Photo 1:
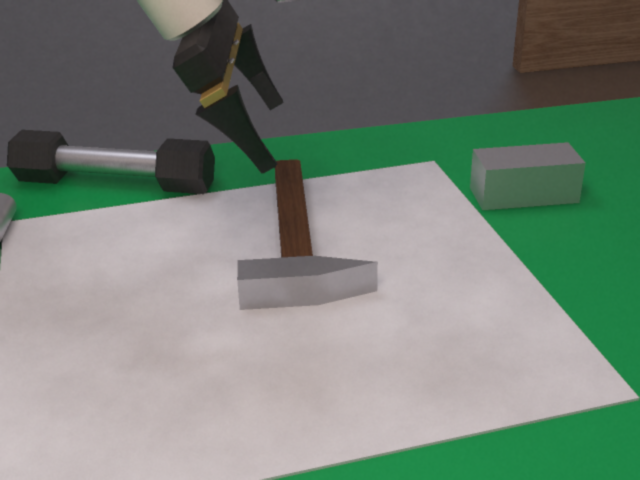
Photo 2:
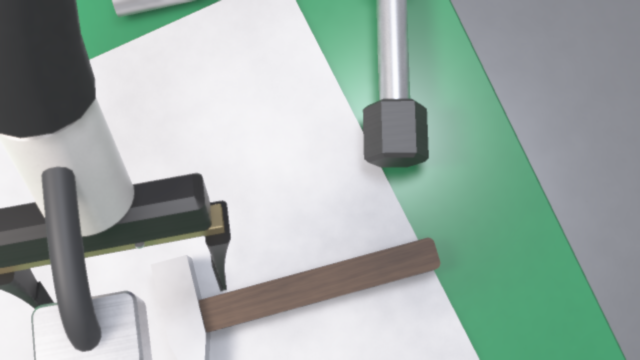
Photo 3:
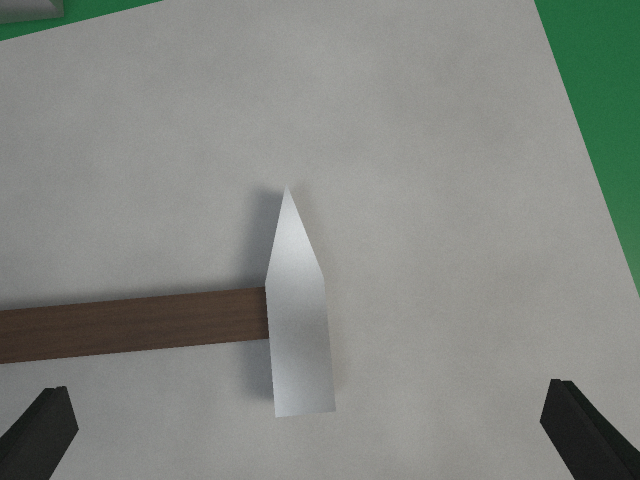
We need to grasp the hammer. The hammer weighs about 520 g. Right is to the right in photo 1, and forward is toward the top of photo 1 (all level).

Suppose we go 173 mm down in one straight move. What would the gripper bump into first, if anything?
The hammer
